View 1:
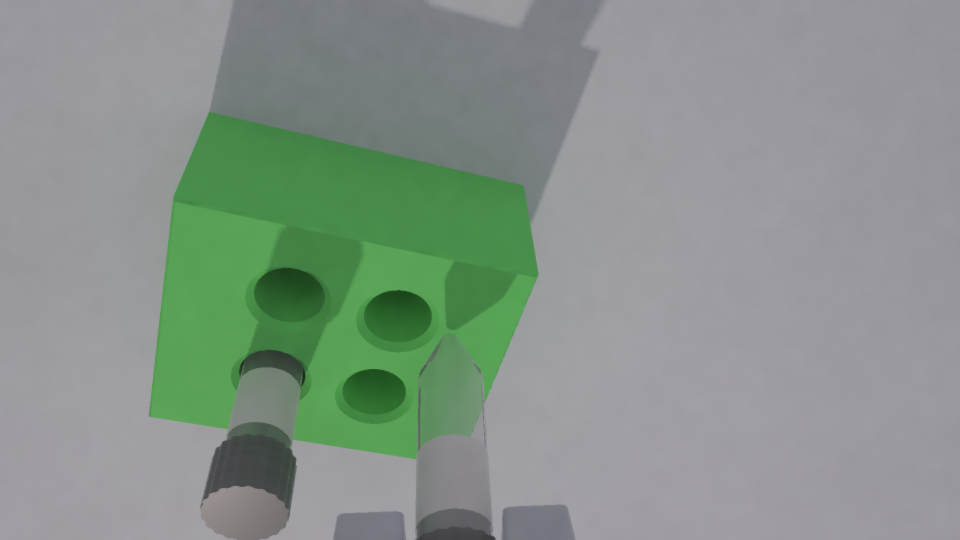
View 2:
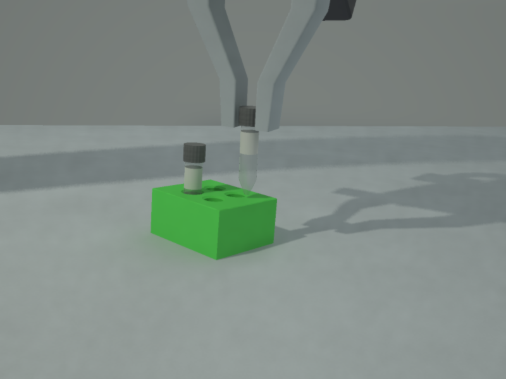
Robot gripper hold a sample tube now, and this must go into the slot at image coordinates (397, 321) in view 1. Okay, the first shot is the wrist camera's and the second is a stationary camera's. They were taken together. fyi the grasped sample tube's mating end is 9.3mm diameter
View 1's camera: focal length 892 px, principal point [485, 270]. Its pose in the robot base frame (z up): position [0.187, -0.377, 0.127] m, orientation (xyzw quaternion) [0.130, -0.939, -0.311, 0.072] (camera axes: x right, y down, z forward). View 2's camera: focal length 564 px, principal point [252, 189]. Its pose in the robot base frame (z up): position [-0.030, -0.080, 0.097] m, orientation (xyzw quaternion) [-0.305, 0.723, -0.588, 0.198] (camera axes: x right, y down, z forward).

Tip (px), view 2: [246, 194]
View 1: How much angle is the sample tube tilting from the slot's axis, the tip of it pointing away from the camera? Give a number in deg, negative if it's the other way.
-3
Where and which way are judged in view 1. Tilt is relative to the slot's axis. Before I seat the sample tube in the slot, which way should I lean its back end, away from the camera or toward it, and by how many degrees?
Toward the camera, by 3 degrees.
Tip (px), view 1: [449, 339]
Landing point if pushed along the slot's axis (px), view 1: [449, 331]
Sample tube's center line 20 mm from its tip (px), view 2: [248, 157]
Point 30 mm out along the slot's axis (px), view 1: [391, 480]
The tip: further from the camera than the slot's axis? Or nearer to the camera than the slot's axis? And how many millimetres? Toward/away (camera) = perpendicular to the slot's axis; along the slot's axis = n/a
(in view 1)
2.0 mm further
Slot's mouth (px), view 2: [235, 194]
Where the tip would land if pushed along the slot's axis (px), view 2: [246, 197]
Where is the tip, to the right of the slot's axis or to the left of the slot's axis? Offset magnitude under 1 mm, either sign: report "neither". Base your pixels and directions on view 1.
Right
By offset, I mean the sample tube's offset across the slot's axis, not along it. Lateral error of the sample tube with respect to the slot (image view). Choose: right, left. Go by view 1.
Right
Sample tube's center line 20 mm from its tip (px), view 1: [452, 444]
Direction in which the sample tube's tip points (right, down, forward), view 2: [-0.05, 0.96, 0.27]
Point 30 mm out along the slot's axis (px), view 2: [239, 138]
